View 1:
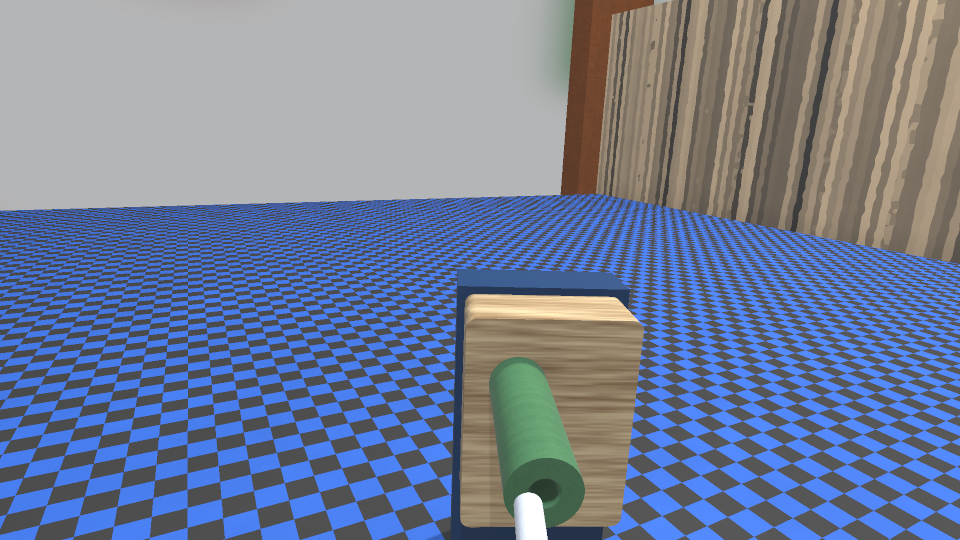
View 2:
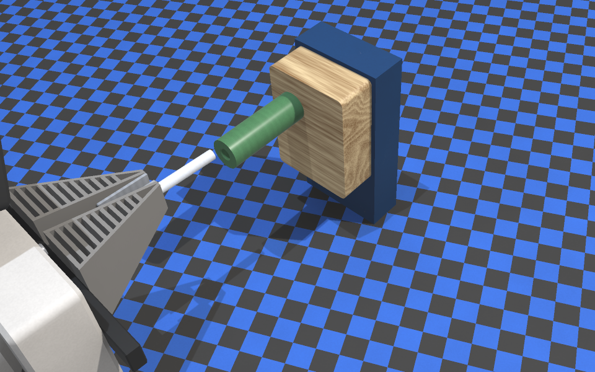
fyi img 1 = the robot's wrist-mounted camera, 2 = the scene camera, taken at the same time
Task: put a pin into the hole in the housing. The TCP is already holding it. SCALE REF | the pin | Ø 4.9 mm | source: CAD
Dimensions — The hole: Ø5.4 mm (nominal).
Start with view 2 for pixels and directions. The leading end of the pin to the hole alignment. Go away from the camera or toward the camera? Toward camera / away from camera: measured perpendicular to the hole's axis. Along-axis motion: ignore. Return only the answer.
Toward

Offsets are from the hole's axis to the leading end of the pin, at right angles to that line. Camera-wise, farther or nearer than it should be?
Farther

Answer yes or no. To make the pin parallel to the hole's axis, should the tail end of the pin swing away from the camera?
No

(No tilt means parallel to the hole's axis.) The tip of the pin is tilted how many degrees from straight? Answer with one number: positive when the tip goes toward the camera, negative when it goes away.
+2°

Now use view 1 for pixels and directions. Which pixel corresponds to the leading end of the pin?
(528, 505)

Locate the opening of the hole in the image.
(544, 493)

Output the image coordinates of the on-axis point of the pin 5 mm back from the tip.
(530, 526)

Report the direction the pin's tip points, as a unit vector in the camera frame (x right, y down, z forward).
[0.00, -0.26, 0.97]

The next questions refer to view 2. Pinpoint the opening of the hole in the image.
(225, 154)

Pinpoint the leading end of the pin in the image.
(212, 154)

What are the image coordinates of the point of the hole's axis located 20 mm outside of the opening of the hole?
(189, 179)

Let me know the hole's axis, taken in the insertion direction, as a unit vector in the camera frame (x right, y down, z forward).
[0.68, -0.56, 0.47]

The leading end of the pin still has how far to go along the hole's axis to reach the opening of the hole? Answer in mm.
4.2 mm

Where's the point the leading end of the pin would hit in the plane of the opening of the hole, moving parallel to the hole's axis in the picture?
(219, 149)

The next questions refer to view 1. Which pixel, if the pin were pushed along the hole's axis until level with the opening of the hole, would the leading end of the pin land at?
(524, 488)

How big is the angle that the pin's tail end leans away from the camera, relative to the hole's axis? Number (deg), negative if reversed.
-1
